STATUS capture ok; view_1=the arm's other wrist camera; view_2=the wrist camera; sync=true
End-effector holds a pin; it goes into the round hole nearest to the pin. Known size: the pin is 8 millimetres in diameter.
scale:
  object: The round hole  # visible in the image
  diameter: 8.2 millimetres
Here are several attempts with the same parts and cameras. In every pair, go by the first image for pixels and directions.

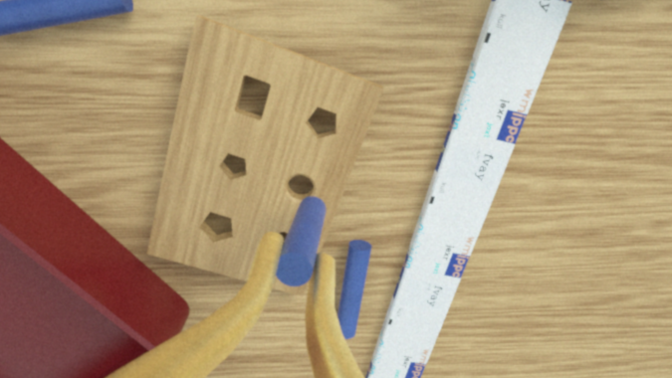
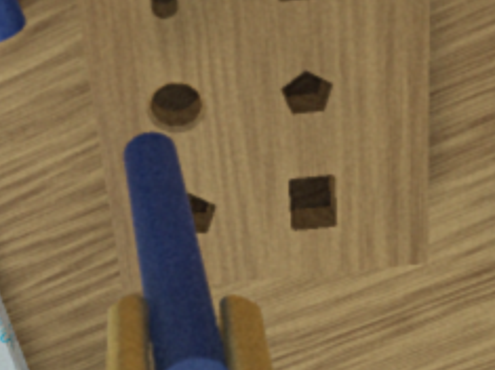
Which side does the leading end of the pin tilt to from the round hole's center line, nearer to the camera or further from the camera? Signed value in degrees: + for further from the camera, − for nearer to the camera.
+3

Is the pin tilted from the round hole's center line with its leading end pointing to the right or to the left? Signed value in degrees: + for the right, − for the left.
+5

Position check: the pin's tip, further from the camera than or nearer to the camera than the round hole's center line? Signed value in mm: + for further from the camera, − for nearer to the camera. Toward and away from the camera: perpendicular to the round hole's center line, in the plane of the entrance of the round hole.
+1
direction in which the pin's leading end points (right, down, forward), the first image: [0.01, -0.37, 0.93]

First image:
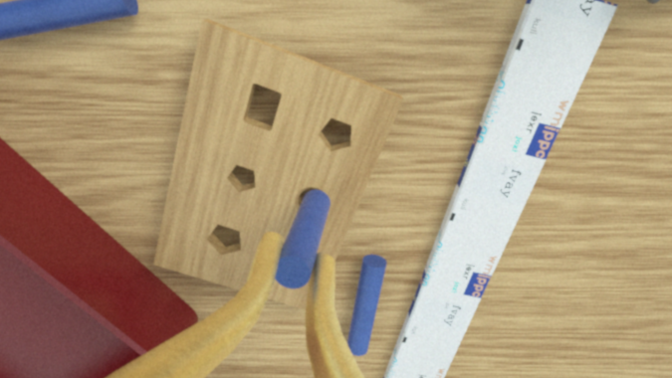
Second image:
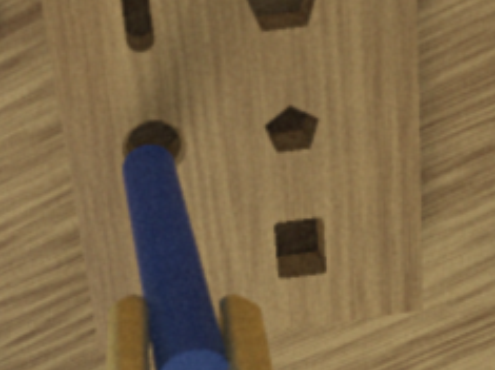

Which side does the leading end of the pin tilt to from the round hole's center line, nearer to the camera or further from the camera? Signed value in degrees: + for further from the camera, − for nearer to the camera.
+1

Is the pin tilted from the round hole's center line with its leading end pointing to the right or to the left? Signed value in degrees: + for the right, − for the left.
+4

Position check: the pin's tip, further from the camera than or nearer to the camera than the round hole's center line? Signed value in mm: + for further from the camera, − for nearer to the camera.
-1
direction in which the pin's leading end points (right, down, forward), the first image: [0.06, -0.43, 0.90]

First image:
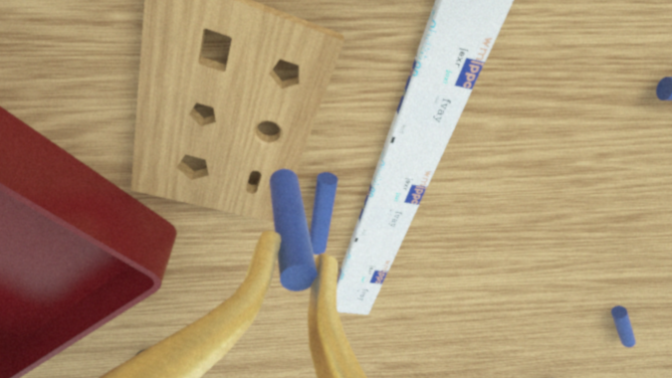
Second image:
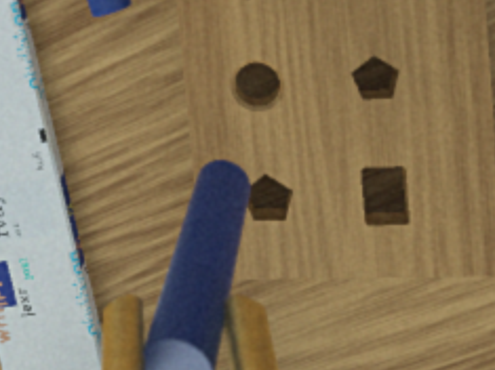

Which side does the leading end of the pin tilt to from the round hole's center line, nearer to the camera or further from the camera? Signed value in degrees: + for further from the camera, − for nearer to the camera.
+5

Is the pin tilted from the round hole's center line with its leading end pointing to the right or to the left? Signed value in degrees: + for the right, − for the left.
-6

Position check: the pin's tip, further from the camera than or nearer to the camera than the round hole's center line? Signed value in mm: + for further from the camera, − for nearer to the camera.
-4
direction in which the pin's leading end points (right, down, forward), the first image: [-0.21, -0.62, 0.76]

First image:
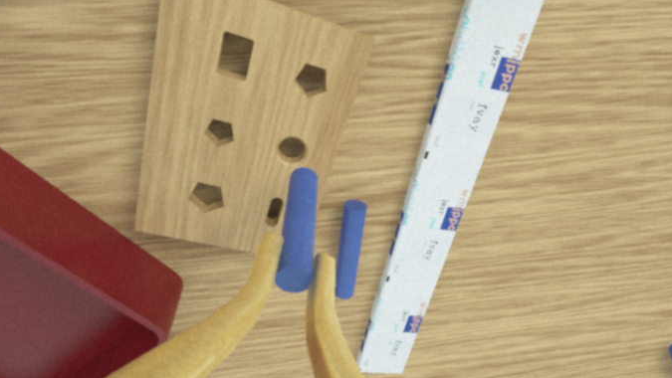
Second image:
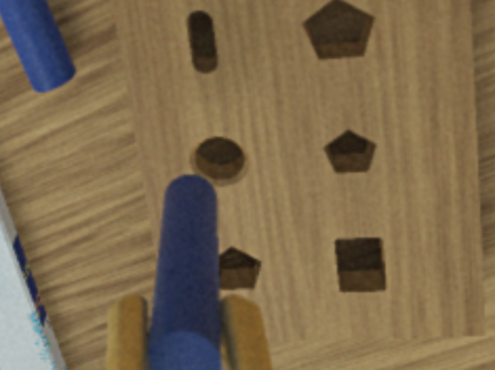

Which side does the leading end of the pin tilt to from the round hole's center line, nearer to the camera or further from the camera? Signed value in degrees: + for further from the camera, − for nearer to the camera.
-8

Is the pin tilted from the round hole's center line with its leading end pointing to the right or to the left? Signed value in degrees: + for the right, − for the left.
+7

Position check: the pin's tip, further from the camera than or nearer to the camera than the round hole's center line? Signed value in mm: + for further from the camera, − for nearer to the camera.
+3
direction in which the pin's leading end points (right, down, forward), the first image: [-0.03, -0.64, 0.76]
